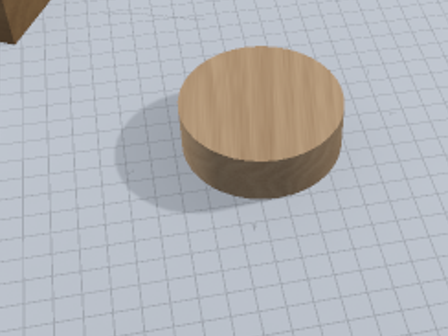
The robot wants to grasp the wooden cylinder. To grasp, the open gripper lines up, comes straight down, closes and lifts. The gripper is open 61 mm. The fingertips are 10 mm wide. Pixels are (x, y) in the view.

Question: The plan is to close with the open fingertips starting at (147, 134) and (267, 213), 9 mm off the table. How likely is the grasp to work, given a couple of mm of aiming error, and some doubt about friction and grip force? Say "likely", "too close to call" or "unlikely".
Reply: unlikely
